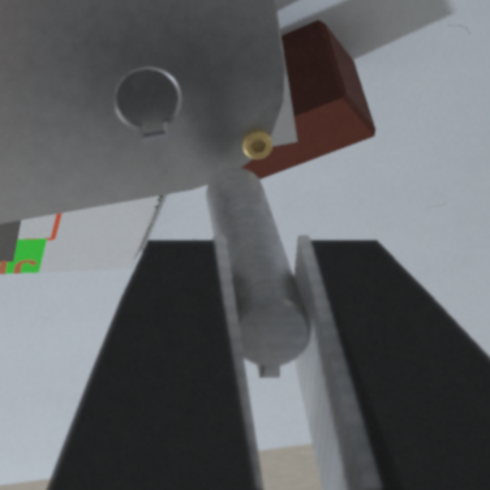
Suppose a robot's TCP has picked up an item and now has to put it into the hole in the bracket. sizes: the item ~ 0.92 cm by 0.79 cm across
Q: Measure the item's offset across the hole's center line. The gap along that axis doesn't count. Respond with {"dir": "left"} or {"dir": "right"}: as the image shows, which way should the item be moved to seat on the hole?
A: {"dir": "left"}

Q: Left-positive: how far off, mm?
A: -9.8 mm

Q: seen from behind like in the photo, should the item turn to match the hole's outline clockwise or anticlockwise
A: anticlockwise

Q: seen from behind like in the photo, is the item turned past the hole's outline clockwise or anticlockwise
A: clockwise

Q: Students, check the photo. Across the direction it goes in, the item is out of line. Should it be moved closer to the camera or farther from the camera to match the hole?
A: Closer
